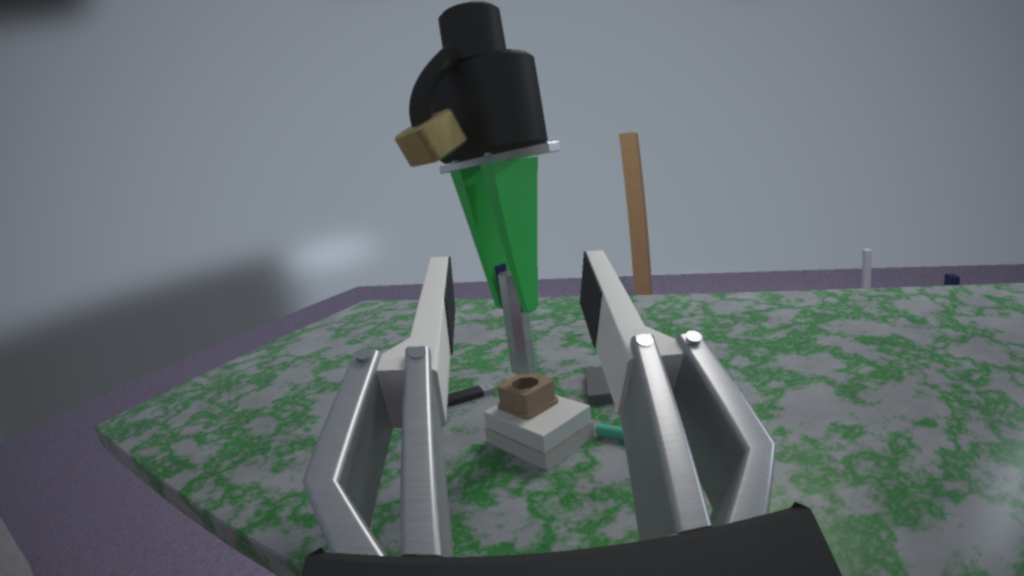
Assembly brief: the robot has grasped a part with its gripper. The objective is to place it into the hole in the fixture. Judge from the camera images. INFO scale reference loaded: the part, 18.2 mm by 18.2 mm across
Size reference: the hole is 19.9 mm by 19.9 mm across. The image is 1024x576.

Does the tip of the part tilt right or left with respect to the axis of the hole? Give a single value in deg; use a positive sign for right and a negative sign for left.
0
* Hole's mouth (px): [525, 383]
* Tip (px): [524, 369]
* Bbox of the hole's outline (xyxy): [511, 377, 538, 389]
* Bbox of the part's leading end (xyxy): [511, 364, 536, 374]
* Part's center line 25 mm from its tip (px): [519, 337]
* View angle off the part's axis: 67°
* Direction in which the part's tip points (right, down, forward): [0.13, 0.97, 0.22]
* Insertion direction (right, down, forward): [0.13, 0.97, 0.22]
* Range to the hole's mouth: 34.8 cm
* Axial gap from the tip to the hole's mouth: 11 mm
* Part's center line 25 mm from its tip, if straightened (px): [519, 337]
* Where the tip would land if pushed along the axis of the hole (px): [525, 383]
